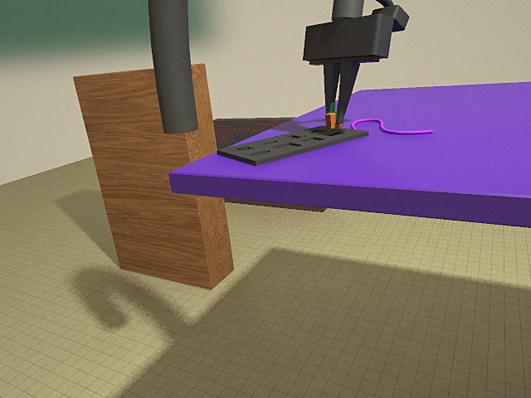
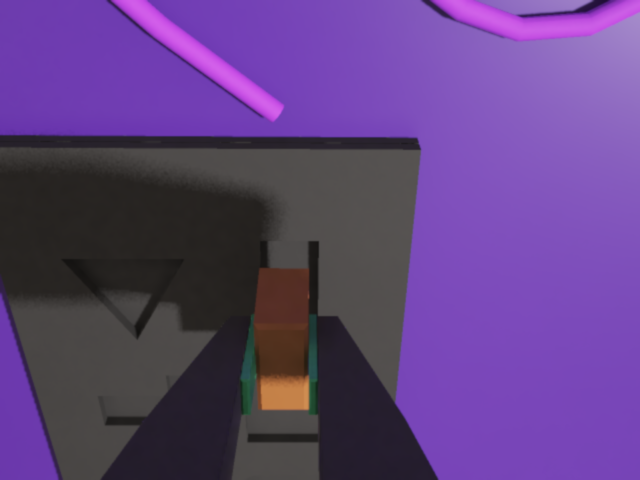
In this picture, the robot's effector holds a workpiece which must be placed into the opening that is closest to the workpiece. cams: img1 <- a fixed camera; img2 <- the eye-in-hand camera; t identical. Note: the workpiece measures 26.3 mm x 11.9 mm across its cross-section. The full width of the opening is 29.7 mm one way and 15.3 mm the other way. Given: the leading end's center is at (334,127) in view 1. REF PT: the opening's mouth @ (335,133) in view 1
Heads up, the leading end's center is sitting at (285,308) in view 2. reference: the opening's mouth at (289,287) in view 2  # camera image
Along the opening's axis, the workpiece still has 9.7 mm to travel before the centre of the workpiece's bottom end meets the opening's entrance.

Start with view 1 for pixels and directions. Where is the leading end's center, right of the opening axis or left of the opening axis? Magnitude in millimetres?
0 mm
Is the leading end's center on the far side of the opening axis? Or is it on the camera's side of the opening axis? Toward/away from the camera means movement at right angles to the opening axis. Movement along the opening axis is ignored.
Far side
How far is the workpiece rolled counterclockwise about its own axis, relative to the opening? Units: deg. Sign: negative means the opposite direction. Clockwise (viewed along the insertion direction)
0
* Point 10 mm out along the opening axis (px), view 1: (334,127)
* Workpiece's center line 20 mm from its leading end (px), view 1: (334,114)
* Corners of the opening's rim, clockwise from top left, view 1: (324,135), (338,131), (345,132), (331,136)
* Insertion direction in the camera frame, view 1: [0.10, 0.94, 0.33]
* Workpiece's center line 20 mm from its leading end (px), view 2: (282,363)
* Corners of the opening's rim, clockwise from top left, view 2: (258,240), (318,240), (317,330), (262,330)
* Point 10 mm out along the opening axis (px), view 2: (288,311)
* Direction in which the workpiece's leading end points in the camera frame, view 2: [-0.01, -0.55, 0.83]
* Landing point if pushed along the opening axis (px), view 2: (286,285)
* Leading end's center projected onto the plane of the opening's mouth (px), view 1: (335,133)
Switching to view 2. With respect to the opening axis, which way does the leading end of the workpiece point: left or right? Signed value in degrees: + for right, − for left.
0
